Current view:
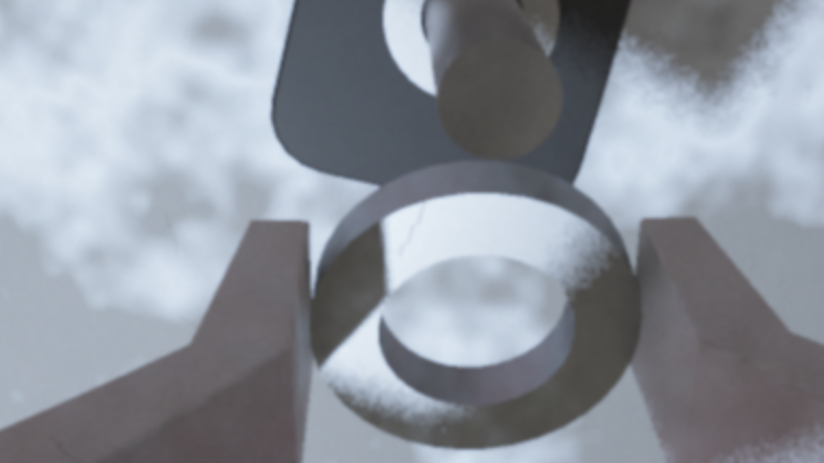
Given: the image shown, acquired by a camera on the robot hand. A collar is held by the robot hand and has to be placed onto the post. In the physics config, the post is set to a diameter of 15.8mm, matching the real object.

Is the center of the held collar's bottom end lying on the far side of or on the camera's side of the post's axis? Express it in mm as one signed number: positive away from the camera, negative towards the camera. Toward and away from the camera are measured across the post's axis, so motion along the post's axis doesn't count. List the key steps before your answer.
Leading end at (473, 295), post at (500, 100)
Gap along the axis ≈ 40.1 mm
Pushed straight on, it lands at (449, 149)
Its miss has a component of 35.2 px away from the camera
Scale that way ≈ 7.52 px/mm
Offset = 35.2 / 7.52 = 4.7 mm
So: +4.7

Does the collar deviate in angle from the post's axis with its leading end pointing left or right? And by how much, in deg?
4° right

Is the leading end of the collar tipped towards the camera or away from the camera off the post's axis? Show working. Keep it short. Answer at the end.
If it were straight, the collar would be seen about 28° from end-on
It's seen about 37° from end-on
Its tail end leans 37 - 28 = 9° away from the camera, so its leading end points towards the camera
So: Towards
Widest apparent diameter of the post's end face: 126 px
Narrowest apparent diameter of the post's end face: 119 px
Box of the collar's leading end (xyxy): [314, 160, 630, 409]
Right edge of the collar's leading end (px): (629, 262)
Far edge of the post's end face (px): (513, 157)
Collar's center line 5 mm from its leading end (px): (476, 329)
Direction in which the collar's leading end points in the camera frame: [0.00, -0.35, 0.93]
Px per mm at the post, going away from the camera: 7.6
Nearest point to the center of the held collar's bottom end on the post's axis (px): (544, 231)
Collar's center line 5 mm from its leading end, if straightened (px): (477, 321)
